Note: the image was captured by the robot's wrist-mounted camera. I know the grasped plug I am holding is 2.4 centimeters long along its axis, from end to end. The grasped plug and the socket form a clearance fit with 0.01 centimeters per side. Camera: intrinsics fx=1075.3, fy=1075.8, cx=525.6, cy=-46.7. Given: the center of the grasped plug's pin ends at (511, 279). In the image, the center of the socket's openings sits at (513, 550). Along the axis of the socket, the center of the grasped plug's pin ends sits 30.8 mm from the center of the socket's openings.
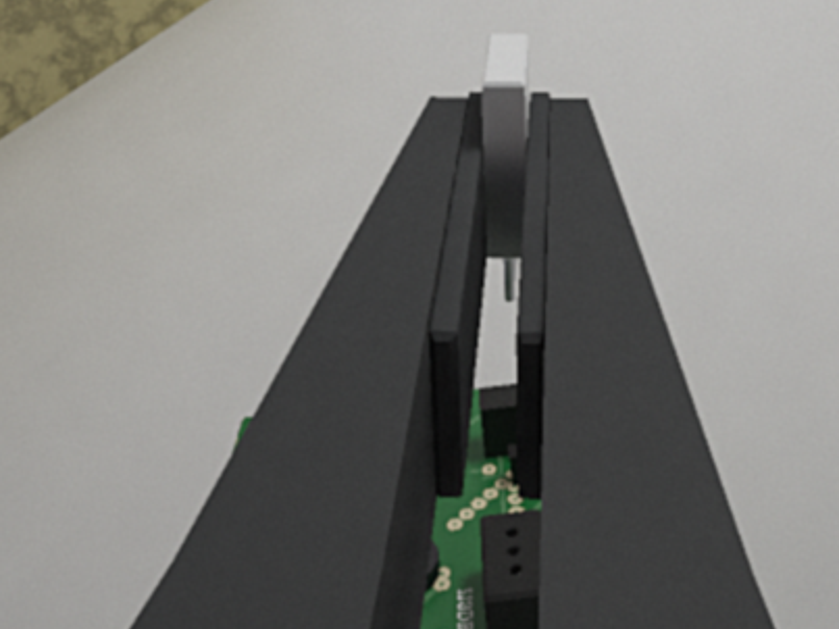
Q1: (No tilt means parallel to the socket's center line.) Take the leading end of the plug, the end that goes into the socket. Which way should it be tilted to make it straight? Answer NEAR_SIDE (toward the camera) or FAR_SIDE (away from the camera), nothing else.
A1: NEAR_SIDE
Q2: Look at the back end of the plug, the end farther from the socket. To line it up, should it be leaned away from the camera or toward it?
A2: Away
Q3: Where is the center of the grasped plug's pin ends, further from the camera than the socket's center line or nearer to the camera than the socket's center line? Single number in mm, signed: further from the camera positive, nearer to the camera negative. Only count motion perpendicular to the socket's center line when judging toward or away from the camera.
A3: -2.0
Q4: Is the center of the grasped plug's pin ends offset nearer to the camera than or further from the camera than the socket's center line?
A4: nearer
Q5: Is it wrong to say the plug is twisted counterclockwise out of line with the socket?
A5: Yes
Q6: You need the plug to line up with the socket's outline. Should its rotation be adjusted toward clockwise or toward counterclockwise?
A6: It should be adjusted toward counterclockwise.
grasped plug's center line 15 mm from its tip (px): (507, 145)
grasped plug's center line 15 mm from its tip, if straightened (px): (496, 129)
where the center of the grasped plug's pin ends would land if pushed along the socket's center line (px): (538, 561)
